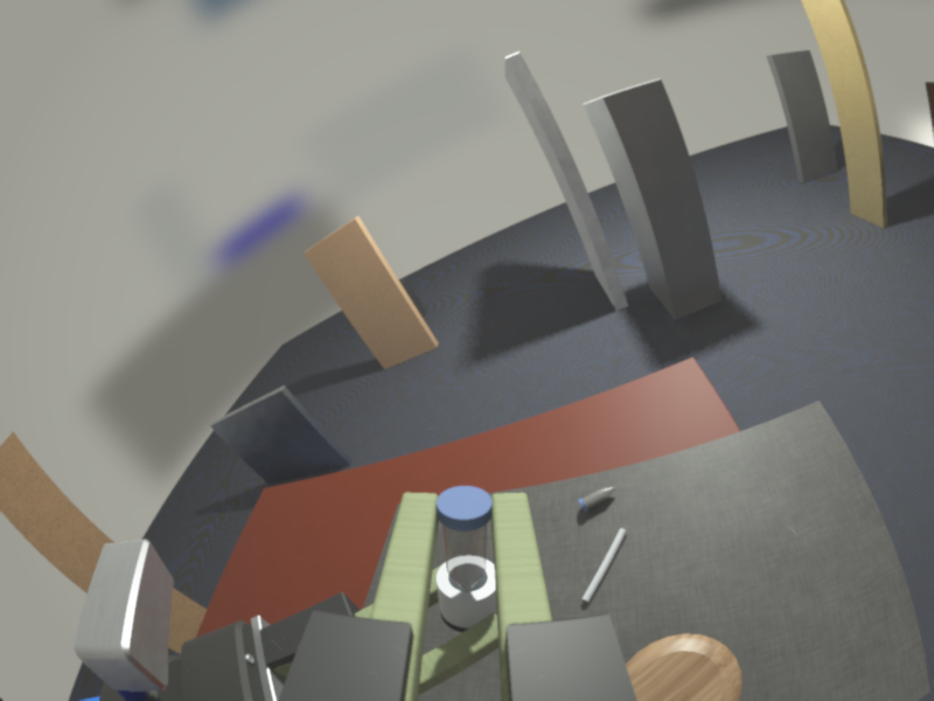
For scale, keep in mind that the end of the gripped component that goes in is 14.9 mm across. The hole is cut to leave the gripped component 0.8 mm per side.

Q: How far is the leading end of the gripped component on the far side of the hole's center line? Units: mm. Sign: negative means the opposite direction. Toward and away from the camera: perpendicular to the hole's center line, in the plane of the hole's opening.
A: -7.4

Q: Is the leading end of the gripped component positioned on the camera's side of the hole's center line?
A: Yes

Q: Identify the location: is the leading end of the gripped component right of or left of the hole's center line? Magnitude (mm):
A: 0.6 mm left
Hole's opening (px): [467, 577]
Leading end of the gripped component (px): [466, 587]
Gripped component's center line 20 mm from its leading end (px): [465, 555]
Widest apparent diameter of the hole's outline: 40 px
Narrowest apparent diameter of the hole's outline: 29 px
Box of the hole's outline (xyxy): [448, 563, 487, 591]
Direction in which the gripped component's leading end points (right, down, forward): [0.01, 0.97, 0.25]
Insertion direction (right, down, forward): [0.01, 0.97, 0.25]
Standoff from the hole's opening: 1.8 mm
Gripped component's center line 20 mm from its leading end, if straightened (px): [465, 555]
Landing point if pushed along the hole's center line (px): [467, 590]
